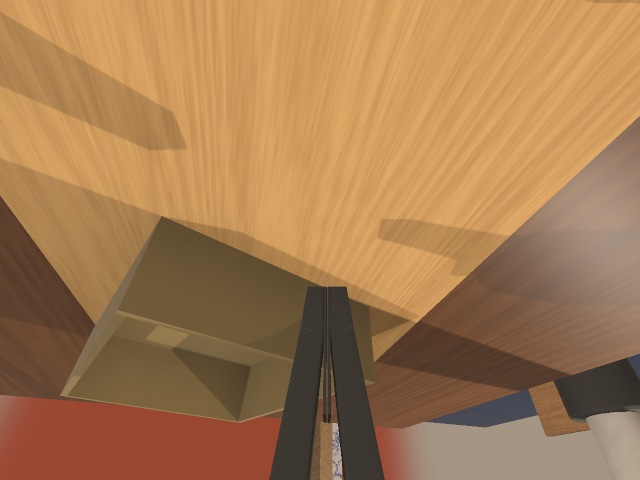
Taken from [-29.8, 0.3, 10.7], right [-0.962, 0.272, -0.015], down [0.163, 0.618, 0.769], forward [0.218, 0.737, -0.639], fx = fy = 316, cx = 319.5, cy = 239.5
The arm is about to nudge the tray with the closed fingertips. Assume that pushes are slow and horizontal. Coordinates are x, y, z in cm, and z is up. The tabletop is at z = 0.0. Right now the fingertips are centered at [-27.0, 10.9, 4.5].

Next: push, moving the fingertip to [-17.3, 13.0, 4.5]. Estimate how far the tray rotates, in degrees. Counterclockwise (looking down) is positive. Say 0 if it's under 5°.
19

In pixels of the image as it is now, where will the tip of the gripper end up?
[153, 339]

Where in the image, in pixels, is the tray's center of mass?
[215, 340]
